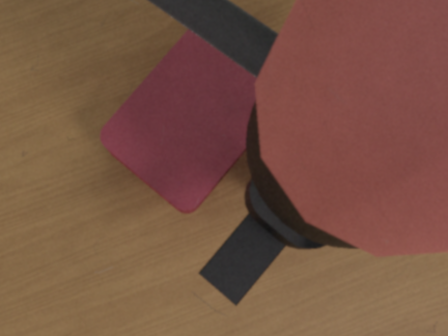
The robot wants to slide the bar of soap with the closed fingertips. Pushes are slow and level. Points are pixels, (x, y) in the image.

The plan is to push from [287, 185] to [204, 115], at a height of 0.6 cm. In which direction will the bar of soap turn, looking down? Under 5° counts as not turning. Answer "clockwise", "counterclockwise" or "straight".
straight
